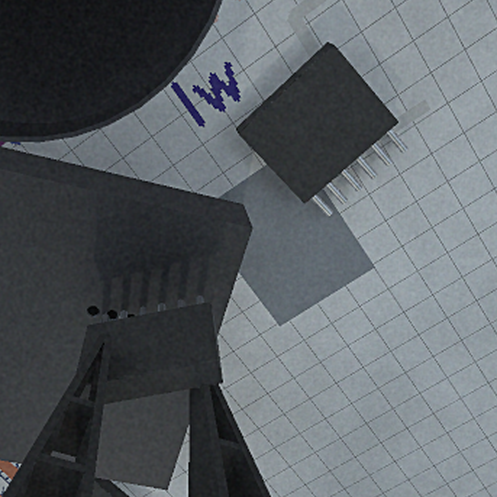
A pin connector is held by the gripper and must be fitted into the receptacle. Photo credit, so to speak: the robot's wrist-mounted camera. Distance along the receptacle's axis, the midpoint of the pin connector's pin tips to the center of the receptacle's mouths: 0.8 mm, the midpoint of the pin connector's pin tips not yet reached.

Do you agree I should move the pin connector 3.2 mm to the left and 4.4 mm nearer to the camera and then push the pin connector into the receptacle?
No. That move goes the wrong way. Turn the pin connector 27° clockwise, as seen from its back end. Move the pin connector 3.2 mm to the left and 4.4 mm further from the camera. Then slide it straight in.
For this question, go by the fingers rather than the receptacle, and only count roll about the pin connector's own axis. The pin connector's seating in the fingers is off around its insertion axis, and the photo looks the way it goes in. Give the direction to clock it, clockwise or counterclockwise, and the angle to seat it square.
clockwise, 31°
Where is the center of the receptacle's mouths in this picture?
(140, 321)
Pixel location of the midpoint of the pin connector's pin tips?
(152, 308)
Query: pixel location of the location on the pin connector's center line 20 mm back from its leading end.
(150, 347)
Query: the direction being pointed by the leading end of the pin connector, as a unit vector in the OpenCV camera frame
[0.00, -0.38, 0.92]
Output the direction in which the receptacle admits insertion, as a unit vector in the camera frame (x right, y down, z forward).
[-0.03, -0.39, 0.92]
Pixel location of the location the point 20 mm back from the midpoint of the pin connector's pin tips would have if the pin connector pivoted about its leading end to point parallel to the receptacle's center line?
(152, 348)
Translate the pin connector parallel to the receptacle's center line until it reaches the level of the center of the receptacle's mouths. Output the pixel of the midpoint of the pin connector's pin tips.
(152, 306)
